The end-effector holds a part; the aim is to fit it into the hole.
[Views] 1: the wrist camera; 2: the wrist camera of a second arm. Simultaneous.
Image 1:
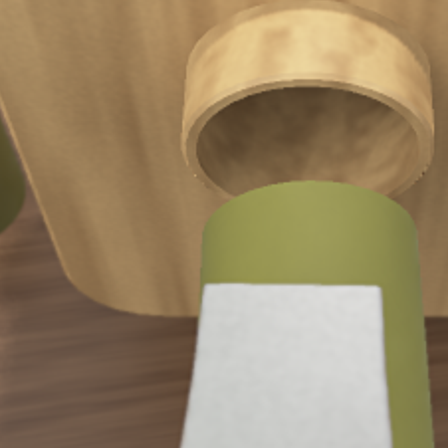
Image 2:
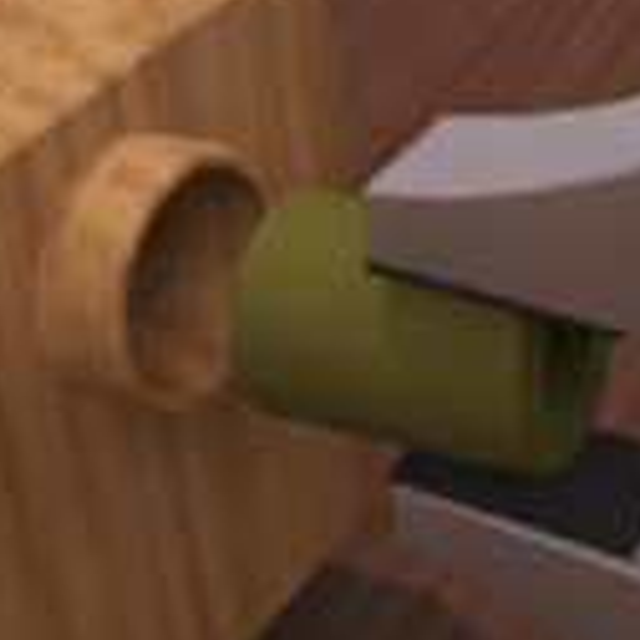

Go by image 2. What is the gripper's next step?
It's lined up and straight, so push it straight in.
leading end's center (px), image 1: (309, 241)
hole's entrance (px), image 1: (308, 154)
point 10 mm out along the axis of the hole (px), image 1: (307, 251)
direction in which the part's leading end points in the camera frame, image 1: [-0.02, -0.84, 0.54]
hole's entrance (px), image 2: (201, 281)
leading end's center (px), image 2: (293, 301)
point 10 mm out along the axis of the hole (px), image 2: (301, 306)
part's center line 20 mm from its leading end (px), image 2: (512, 345)
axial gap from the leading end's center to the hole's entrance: 9.1 mm
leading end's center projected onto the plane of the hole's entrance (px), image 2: (202, 279)
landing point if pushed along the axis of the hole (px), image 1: (310, 153)
